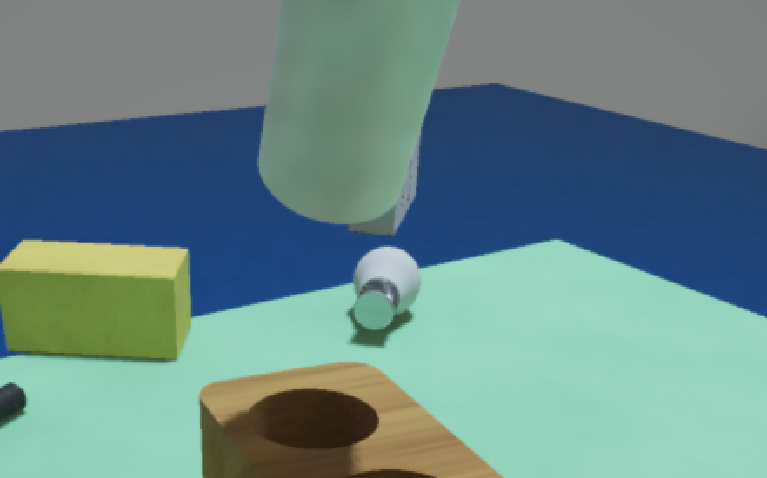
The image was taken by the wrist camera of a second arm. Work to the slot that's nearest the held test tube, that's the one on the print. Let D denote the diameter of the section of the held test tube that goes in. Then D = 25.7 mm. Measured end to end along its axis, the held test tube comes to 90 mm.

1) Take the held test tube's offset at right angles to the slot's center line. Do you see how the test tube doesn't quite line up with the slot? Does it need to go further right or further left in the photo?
It needs to go further left.

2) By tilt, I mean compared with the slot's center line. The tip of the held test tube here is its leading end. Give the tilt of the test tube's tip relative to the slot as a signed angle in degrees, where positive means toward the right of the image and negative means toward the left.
-8°

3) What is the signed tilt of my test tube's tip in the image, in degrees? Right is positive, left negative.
-8°

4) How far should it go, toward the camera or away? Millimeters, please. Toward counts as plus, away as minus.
+1.3 mm

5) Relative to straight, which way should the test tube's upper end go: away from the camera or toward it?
Its upper end should go away from the camera.

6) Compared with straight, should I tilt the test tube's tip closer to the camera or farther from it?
Closer to the camera.

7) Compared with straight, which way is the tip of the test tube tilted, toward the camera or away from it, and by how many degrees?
Away from the camera, 27°
